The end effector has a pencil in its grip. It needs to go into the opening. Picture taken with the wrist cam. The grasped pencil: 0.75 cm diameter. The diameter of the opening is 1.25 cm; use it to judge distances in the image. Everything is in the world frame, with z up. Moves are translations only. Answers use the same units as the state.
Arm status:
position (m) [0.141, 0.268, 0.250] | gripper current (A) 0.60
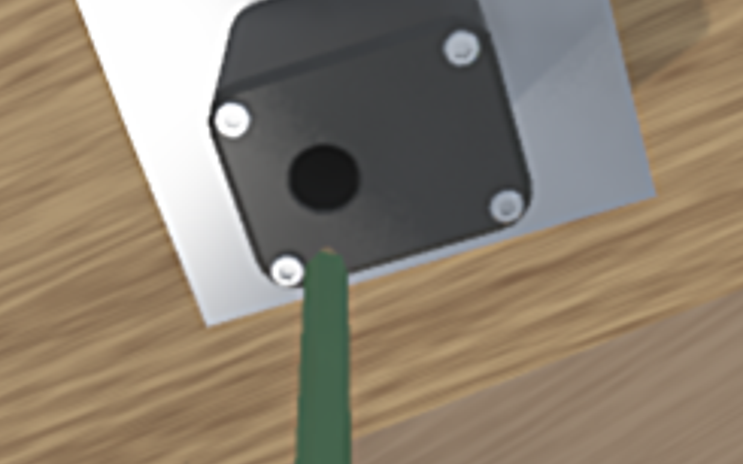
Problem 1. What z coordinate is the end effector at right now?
0.250 m
